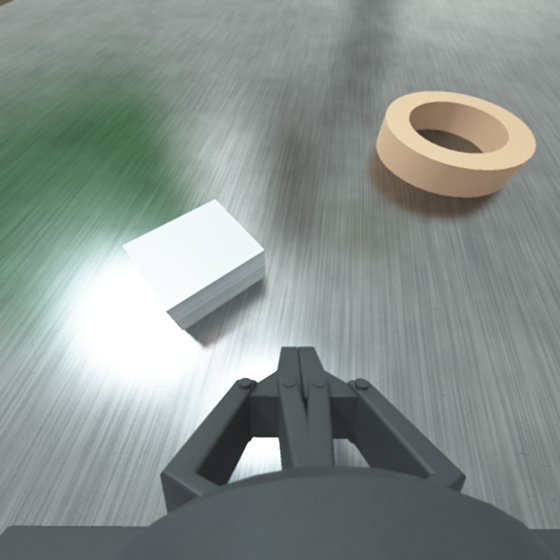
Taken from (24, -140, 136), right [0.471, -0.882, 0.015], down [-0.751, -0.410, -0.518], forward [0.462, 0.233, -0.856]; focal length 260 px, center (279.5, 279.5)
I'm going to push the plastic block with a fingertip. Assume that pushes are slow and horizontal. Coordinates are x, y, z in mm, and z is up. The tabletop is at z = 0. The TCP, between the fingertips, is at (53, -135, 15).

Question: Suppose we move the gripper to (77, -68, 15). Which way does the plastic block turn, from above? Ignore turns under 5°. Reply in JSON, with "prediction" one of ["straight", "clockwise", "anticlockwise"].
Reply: {"prediction": "straight"}
